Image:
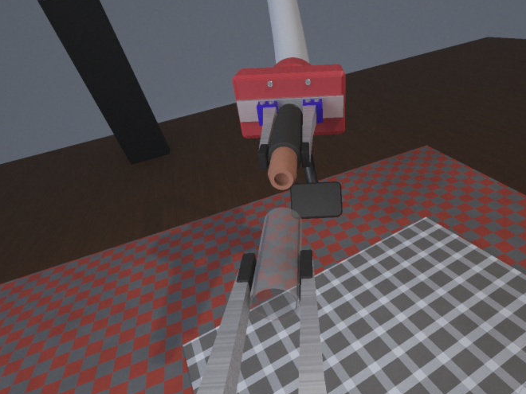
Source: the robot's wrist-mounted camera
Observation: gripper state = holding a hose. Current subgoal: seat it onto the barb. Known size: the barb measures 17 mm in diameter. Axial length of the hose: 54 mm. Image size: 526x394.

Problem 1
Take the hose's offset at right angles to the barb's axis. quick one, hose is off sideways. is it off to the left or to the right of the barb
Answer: to the right
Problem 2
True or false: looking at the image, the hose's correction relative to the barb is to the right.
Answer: False
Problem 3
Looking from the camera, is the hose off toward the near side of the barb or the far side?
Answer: Far side
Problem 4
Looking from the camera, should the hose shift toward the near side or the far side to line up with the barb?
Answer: Near side
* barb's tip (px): (281, 179)
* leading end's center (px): (283, 222)
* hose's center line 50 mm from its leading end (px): (275, 296)
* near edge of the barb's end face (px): (282, 169)
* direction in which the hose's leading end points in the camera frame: [-0.04, -0.60, 0.80]
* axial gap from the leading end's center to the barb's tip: 29 mm
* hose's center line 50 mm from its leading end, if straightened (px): (275, 296)
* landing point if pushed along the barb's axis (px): (286, 194)
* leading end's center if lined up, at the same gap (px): (278, 206)
